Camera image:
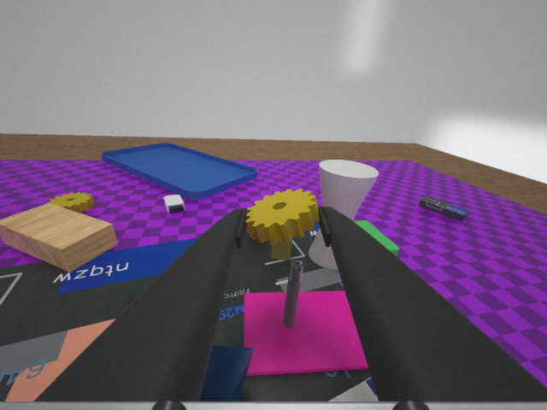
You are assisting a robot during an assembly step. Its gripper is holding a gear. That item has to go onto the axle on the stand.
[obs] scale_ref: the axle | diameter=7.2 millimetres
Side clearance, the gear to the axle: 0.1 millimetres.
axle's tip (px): (296, 264)
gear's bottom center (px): (284, 222)
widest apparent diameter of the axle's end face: 13 px
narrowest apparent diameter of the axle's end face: 9 px
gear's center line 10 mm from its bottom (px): (279, 205)
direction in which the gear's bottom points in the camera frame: [0.27, 0.86, 0.43]
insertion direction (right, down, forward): [-0.07, 0.89, 0.45]
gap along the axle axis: 20.8 mm
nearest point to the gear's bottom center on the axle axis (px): (301, 231)
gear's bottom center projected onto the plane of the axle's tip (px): (280, 253)
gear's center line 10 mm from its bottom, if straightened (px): (286, 205)
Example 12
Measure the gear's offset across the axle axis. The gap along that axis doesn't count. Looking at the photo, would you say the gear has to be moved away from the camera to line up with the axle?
No
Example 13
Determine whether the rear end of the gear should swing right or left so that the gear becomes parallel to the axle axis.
right
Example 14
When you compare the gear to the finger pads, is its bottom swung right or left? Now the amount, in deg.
13° right
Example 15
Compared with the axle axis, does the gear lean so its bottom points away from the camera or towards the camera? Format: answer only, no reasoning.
away
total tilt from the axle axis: 20°
